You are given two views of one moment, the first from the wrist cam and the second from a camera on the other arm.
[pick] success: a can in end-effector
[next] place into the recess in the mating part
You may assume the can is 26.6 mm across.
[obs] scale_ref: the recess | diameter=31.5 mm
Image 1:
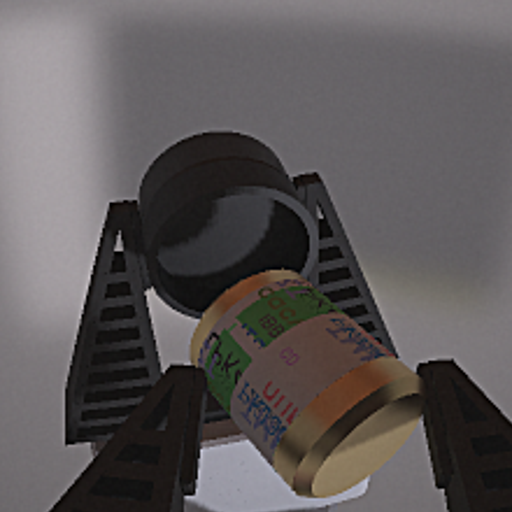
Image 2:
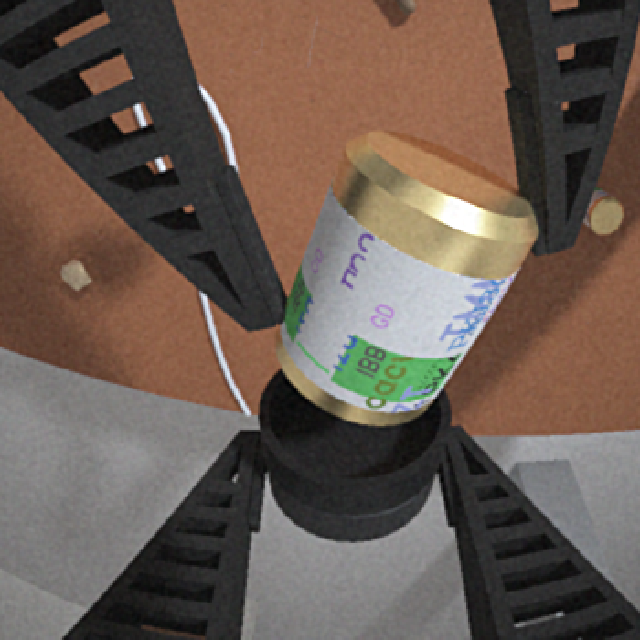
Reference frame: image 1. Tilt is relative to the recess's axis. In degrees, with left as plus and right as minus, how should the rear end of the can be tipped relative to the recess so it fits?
+19°
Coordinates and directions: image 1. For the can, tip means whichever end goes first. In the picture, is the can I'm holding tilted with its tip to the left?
Yes
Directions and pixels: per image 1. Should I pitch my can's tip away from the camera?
Yes.
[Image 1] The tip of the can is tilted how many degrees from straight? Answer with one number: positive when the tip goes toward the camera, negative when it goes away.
+4°
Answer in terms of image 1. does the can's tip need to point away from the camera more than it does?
yes
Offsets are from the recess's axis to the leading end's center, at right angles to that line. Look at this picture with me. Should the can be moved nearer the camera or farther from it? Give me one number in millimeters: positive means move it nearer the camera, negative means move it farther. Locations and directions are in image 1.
+3.3 mm
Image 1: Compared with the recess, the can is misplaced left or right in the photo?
Left
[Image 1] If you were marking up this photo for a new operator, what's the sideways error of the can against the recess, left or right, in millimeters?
Left, 1.7 mm
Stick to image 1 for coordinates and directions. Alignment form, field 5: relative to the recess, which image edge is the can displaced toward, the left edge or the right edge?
Left edge
